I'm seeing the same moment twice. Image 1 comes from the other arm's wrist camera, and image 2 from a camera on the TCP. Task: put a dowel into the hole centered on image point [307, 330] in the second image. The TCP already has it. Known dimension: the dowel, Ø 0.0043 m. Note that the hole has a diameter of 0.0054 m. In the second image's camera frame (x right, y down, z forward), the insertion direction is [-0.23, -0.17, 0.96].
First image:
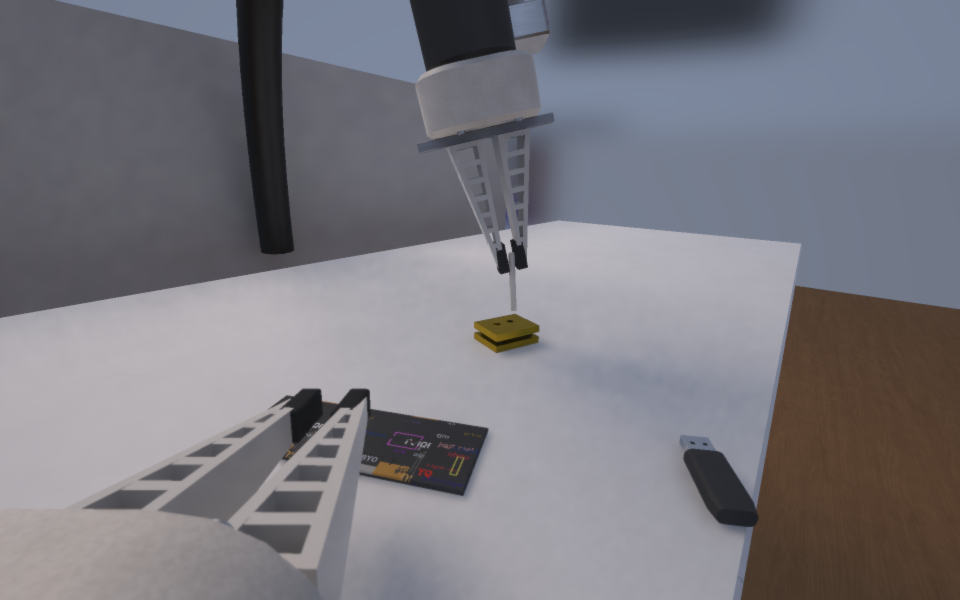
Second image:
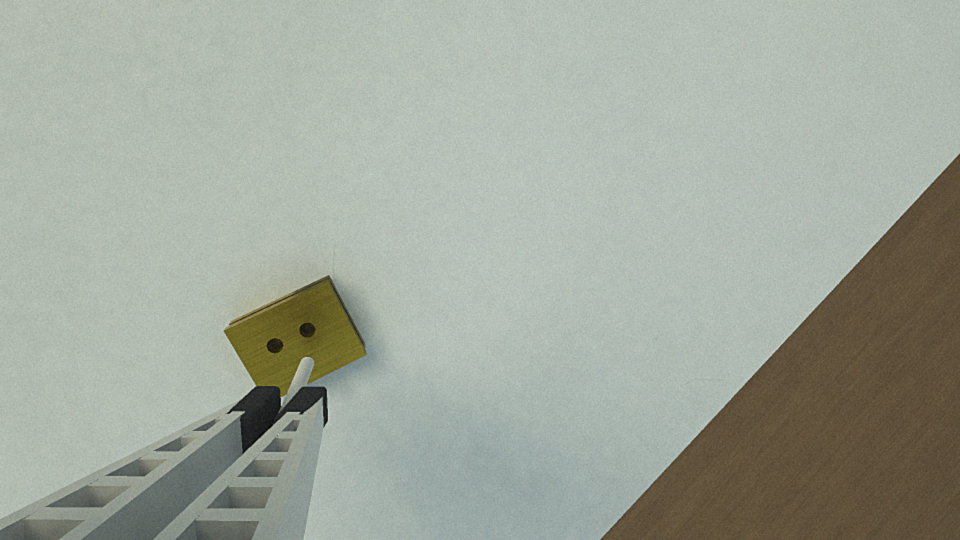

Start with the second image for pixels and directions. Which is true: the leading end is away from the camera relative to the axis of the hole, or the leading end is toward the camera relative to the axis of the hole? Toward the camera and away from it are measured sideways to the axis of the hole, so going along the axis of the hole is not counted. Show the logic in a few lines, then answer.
The second image: leading end at (307, 362), hole at (307, 330)
The first image: leading end at (513, 309), hole at (510, 321)
Let g be the gap along the axis, d the offset away from the second image's camera, and s the offset to the right in the second image
s ≈ 2.5 mm
In the second image it looks 10.3 mm out along the axis: 0.28 g + 0.96 d - 0.02 s = 10.3
In the first image it looks 8.2 mm out along the axis: 0.94 g - 0.35 d - 0.02 s = 8.2
Solving: g = 11.5 mm, d = 7.4 mm
=> away

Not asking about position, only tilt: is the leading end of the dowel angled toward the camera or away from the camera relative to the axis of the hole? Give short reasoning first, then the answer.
Leading end at (307, 362)
20 mm back along its center line: (295, 391)
If it were straight, that would be at (302, 385)
The difference has a component of 7.1 px away from the camera
At about 3.3 px/mm, that's 7.1 / 3.3 = 2.2 mm
Its rear end leans asin(2.2 / 20) = 6° that way, so its leading end points toward the camera
=> toward

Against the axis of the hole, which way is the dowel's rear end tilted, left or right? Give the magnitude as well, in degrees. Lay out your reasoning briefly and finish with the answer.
Leading end at (307, 362)
20 mm back along its center line: (295, 391)
If it were straight, that would be at (302, 385)
The difference has a component of 5.0 px left
At about 3.56 px/mm, that's 5.0 / 3.56 = 1.4 mm
Its rear end leans asin(1.4 / 20) = 4° that way, so its leading end points right
=> left, 4°

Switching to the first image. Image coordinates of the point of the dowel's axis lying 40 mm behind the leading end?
(511, 256)

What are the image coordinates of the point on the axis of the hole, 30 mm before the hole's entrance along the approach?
(511, 282)

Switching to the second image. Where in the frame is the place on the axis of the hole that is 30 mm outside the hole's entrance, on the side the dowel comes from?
(299, 358)

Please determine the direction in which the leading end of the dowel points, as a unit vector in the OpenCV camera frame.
[-0.13, -0.26, 0.96]

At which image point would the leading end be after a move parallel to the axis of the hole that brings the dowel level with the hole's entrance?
(309, 351)

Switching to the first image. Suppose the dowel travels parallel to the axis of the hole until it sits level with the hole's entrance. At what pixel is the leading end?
(513, 325)
